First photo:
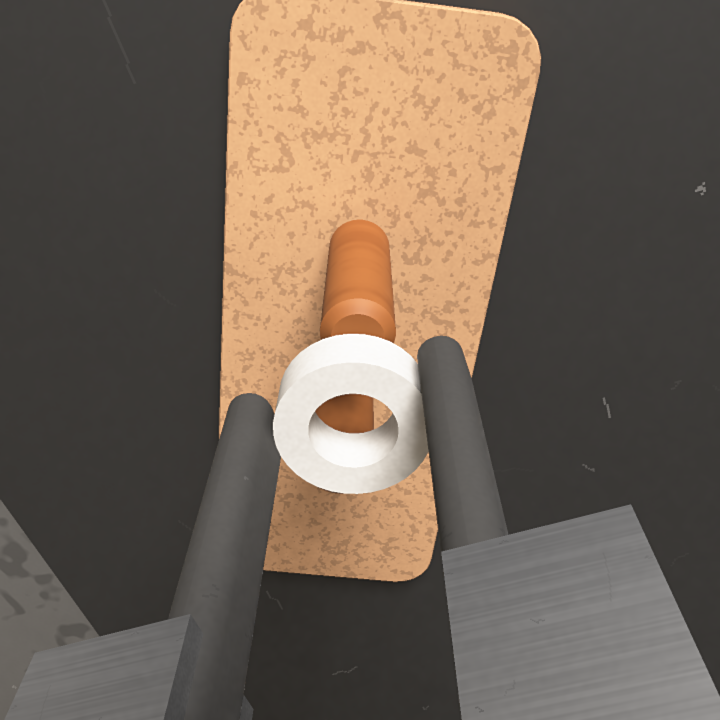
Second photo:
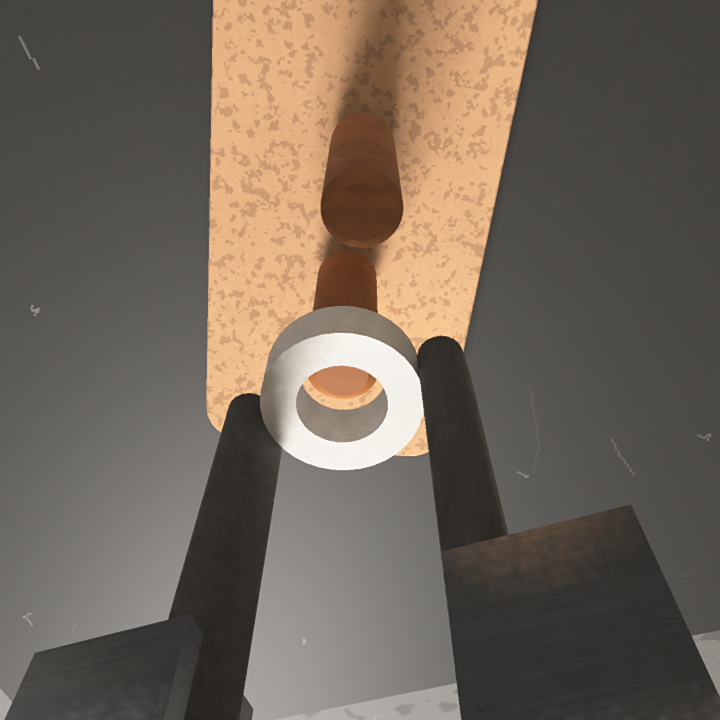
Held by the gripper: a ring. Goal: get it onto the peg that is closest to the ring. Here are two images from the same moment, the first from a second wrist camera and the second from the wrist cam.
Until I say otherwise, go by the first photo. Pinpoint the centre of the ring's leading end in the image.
(354, 399)

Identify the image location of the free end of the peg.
(357, 338)

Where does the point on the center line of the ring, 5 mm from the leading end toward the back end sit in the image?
(353, 418)

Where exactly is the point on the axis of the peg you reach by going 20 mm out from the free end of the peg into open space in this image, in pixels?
(356, 412)

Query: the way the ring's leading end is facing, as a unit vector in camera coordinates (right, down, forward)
[0.00, -0.49, 0.87]

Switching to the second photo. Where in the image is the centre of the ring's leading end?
(343, 373)

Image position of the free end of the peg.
(342, 373)

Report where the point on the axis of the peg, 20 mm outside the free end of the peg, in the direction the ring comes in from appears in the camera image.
(338, 451)

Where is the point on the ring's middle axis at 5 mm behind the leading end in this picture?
(342, 392)

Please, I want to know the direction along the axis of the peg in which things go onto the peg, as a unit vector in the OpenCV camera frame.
[0.00, -0.49, 0.87]

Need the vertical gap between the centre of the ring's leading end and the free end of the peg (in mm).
9 mm

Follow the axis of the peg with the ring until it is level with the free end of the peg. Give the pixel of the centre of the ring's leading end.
(344, 344)

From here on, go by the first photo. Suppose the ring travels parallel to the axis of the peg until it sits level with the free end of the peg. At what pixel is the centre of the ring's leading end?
(354, 368)

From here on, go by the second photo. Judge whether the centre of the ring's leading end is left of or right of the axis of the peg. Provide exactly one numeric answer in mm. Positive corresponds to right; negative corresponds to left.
0

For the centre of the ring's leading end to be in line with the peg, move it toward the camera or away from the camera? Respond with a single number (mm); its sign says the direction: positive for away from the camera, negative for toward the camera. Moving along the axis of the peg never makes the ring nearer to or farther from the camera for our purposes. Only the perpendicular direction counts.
5
